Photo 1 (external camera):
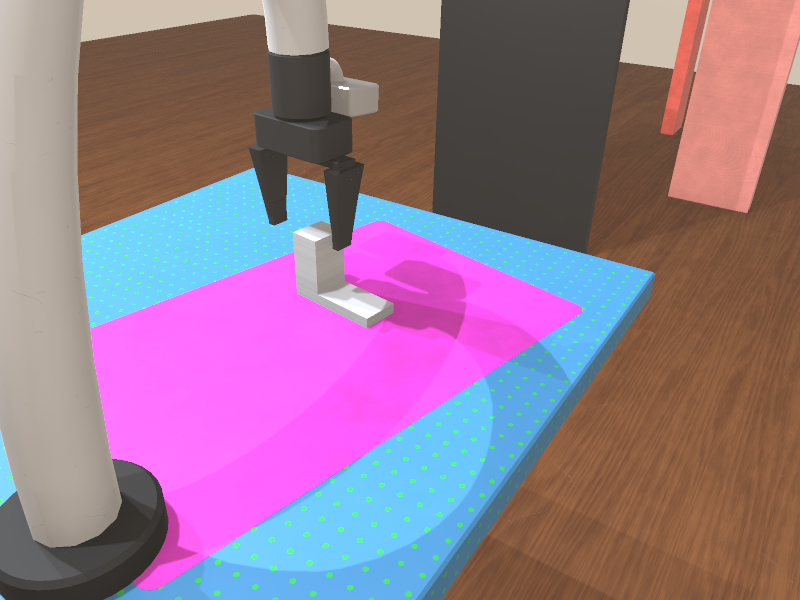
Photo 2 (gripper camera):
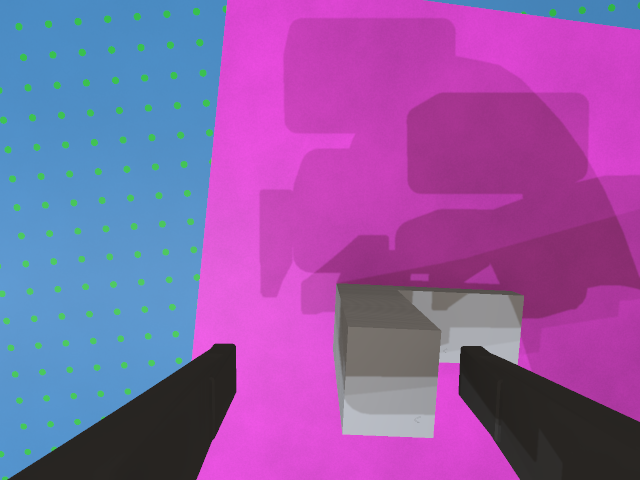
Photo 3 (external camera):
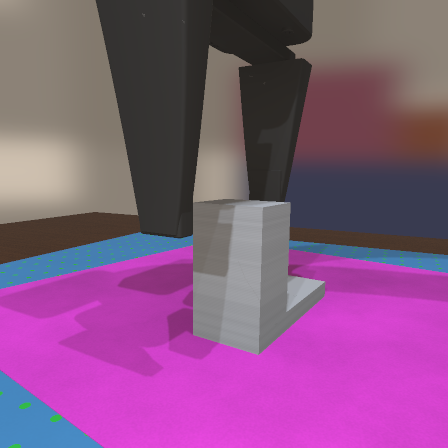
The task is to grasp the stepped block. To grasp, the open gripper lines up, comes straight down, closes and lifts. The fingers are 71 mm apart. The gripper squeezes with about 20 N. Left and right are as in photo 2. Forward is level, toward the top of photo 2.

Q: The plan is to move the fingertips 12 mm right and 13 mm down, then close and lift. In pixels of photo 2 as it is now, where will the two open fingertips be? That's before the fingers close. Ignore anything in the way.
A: (279, 351) and (475, 353)

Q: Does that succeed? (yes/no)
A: yes
